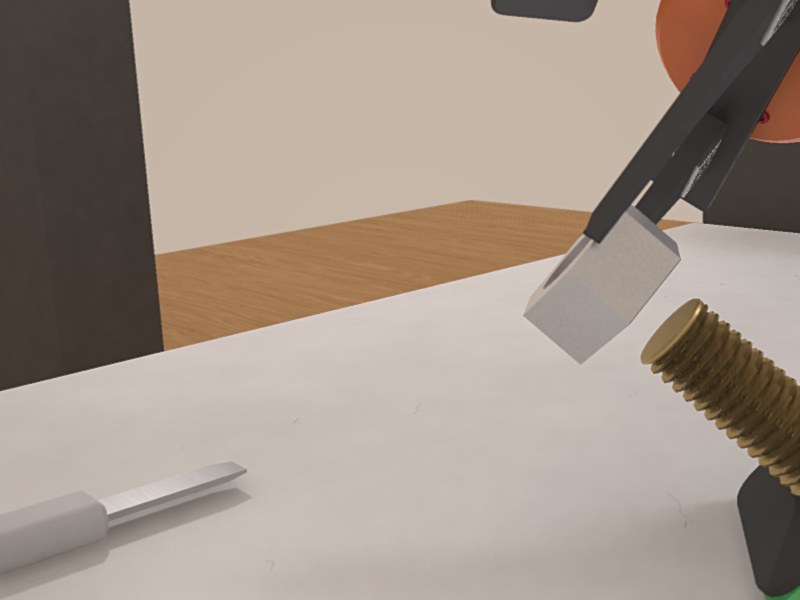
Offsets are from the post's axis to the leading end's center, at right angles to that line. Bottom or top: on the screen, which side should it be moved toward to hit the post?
top
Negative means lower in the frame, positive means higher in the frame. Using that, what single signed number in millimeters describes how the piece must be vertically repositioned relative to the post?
+1.4 mm
